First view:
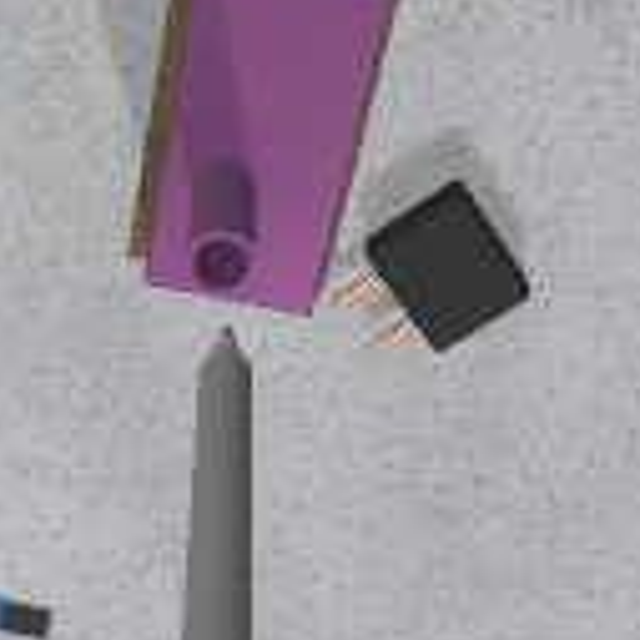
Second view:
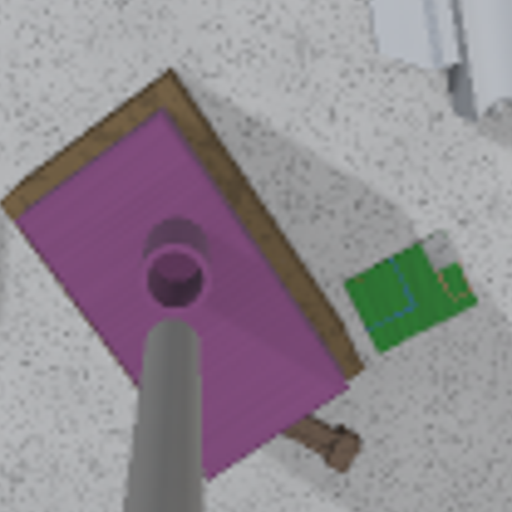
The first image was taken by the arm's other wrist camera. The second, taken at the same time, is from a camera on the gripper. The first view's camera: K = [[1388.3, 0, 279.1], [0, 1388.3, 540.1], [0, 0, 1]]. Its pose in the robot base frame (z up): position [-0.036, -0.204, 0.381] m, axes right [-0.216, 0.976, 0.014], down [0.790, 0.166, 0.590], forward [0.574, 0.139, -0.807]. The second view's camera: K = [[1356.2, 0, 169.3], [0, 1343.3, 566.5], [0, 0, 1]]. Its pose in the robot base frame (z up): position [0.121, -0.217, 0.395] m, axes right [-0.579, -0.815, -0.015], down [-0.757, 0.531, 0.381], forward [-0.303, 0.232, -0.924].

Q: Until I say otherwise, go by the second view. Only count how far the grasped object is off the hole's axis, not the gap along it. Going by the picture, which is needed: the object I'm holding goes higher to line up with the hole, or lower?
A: higher

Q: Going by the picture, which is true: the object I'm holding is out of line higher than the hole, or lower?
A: lower
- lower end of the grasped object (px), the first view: (227, 326)
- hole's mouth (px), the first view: (221, 264)
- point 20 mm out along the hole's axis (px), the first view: (219, 309)
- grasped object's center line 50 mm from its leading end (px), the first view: (222, 477)
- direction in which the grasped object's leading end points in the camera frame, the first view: [-0.01, -0.59, 0.81]
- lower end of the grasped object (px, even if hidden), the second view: (173, 324)
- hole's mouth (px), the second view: (175, 280)
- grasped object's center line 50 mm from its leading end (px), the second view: (169, 396)
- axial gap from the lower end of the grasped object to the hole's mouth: 30.0 mm
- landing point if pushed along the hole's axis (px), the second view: (175, 292)
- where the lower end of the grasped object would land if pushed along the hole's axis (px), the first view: (229, 256)
